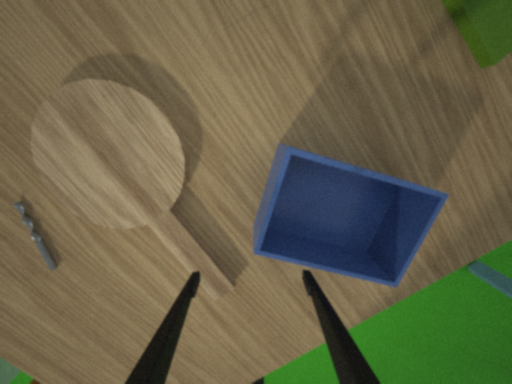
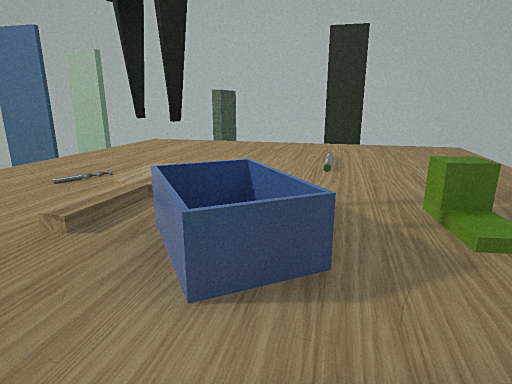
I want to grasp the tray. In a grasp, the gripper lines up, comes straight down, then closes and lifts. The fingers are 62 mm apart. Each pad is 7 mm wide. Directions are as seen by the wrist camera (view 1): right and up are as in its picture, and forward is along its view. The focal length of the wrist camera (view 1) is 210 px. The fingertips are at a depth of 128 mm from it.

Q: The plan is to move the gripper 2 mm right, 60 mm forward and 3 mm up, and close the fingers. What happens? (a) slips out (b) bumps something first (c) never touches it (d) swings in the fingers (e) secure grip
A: b

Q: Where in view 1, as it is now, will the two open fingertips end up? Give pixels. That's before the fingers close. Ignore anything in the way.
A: (220, 245) and (289, 244)

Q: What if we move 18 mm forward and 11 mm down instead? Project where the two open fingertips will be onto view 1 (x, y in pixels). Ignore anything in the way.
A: (207, 281) and (296, 279)

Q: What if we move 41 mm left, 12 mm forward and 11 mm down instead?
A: (143, 284) and (237, 283)

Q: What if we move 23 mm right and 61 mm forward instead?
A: (244, 248) and (312, 247)

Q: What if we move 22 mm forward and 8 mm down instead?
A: (208, 274) and (295, 273)
